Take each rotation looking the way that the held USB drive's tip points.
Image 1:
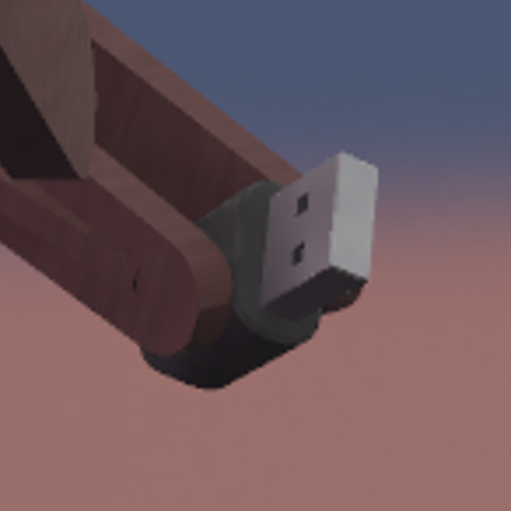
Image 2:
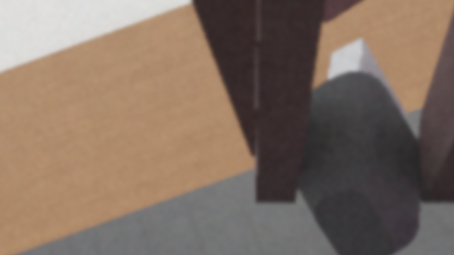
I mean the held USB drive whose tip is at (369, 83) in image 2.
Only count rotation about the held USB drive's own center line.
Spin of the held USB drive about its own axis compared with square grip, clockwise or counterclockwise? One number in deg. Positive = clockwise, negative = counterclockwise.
-32

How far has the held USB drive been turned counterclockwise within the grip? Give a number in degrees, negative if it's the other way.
32
